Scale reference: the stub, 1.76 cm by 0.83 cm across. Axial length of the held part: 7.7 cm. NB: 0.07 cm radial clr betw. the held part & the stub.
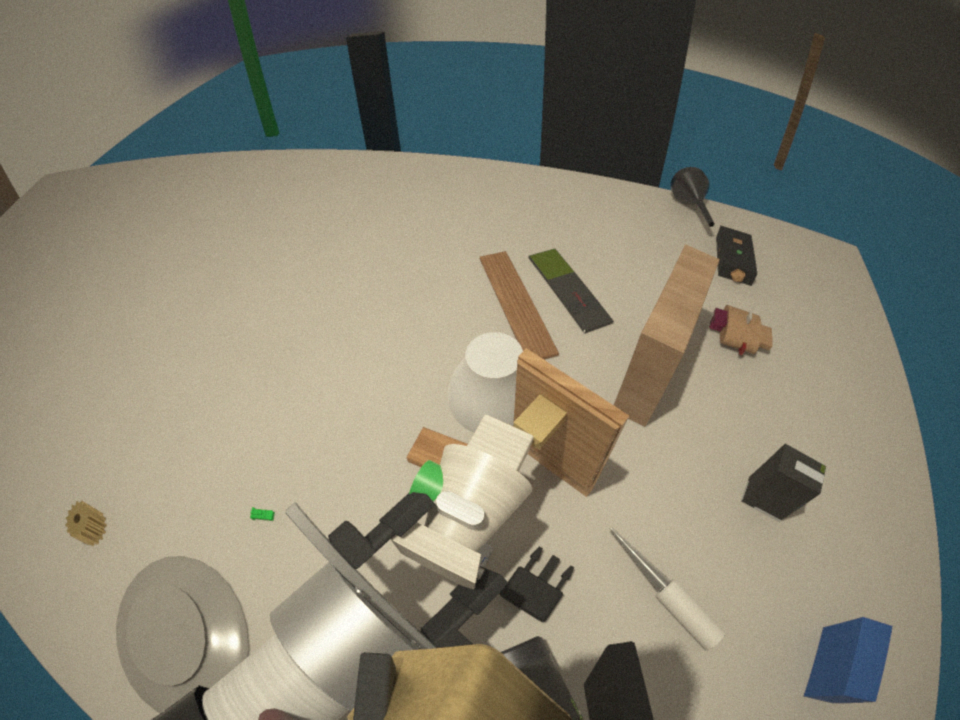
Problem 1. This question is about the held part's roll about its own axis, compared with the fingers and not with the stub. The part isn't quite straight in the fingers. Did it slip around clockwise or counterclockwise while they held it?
It slipped around counterclockwise, 30 degrees.

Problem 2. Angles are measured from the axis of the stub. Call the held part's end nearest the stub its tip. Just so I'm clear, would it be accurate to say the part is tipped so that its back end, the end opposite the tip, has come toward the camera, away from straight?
Yes

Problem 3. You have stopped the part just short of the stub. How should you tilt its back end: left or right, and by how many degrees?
Left, 14°

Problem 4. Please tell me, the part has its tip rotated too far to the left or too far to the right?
Too far to the left.

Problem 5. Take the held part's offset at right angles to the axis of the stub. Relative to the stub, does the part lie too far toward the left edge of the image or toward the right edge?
It lies too far toward the left edge.

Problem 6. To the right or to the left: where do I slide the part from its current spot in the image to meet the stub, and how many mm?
To the right, 8.3 mm

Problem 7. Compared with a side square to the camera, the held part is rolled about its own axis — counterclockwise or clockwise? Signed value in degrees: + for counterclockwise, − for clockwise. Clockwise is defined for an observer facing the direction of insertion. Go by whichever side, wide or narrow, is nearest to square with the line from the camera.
7

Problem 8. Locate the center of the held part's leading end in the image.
[507, 432]

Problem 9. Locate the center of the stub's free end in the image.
[524, 438]

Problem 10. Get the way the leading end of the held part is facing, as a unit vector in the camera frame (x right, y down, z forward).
[0.45, -0.73, 0.52]

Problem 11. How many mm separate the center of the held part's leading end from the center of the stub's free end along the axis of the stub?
3.6 mm

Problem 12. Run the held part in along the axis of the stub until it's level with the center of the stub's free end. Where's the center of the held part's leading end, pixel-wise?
[512, 427]

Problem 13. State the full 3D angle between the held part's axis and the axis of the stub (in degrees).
15
